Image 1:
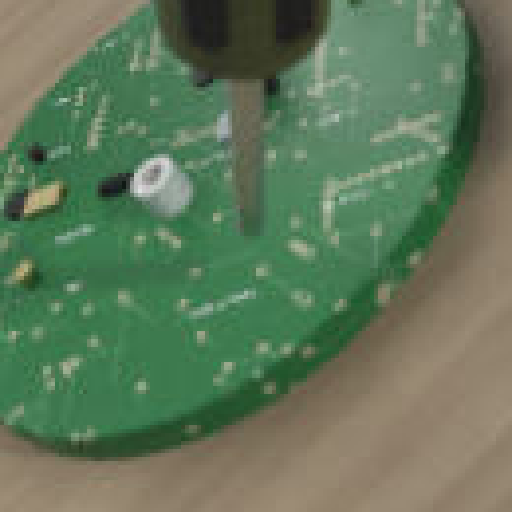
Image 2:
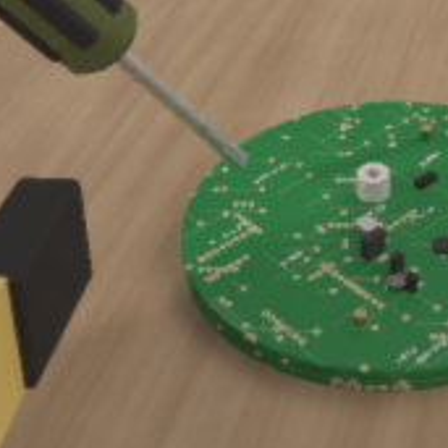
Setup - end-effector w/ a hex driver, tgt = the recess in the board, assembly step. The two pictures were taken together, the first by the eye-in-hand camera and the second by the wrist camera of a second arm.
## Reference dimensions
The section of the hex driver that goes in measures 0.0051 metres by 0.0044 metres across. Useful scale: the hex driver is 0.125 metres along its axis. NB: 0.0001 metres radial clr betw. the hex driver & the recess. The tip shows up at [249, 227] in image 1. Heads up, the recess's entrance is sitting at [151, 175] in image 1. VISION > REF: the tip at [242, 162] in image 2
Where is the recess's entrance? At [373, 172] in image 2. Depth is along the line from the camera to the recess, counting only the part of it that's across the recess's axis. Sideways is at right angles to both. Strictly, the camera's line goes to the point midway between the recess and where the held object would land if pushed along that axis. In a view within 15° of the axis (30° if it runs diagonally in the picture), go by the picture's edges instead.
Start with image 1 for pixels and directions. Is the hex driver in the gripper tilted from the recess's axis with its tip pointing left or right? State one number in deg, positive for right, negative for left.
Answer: -18
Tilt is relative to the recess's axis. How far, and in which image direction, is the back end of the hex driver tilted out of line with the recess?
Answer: 18° to the right
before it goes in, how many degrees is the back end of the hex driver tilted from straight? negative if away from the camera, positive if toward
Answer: +30°
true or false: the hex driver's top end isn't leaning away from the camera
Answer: true
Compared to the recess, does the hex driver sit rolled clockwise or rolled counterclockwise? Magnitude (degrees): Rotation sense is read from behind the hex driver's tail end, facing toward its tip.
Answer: Can't tell exactly from this view: probably between 10° clockwise and 25° counterclockwise. I'd look again from closer, or from another side.
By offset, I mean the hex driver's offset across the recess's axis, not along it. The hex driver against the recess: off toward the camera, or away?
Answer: toward the camera
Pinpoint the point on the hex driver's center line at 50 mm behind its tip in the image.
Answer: [244, 46]
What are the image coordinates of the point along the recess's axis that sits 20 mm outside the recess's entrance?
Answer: [88, 107]
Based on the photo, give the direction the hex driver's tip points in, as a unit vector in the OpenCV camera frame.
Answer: [0.00, 0.66, 0.75]
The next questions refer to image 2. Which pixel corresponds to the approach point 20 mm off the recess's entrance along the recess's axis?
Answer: [372, 115]
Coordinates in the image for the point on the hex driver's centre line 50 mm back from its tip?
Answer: [124, 59]
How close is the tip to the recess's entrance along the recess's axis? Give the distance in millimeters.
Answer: 4.4 mm
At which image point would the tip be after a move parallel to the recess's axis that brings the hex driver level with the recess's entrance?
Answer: [243, 175]
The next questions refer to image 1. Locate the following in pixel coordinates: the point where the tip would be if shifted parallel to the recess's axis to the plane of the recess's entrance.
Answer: [264, 243]
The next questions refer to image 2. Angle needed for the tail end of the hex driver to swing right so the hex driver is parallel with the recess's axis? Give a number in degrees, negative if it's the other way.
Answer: 32
